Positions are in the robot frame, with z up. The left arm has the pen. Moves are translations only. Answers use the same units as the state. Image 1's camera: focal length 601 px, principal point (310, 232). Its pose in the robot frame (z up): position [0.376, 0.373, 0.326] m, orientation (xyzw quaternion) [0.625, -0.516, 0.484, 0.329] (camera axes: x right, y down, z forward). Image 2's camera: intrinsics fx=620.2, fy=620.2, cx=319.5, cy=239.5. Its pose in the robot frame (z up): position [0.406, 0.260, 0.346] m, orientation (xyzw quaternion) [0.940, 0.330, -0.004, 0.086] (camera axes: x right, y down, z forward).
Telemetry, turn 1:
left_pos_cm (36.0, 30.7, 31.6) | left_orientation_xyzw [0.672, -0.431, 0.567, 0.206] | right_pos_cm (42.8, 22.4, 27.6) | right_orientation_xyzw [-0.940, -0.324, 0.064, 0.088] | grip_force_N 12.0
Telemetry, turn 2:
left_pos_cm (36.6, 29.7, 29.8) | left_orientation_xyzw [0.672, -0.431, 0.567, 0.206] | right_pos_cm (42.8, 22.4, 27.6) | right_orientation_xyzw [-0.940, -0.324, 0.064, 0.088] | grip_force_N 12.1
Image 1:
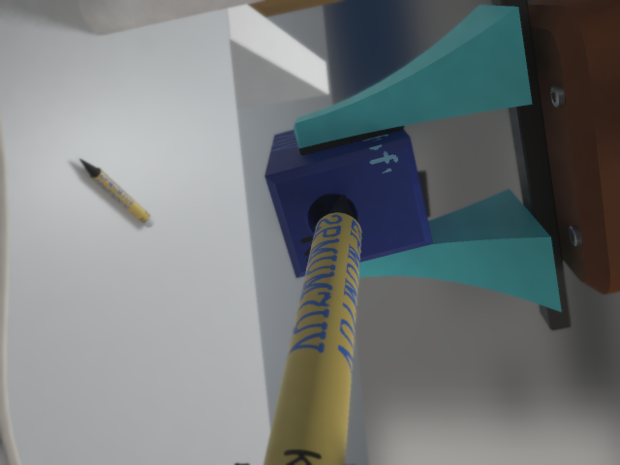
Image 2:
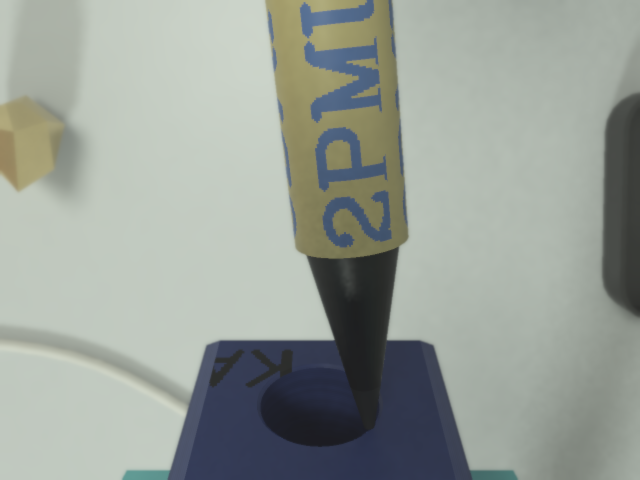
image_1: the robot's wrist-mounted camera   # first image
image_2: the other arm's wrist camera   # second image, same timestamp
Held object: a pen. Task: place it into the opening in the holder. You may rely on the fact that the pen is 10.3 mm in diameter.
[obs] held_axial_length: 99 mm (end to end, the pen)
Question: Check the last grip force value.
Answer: 12.1 N
